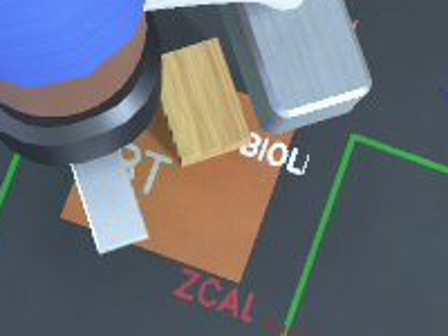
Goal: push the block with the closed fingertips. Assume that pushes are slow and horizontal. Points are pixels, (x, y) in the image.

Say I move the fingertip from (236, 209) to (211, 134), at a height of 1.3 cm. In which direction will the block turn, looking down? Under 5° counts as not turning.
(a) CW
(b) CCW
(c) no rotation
c
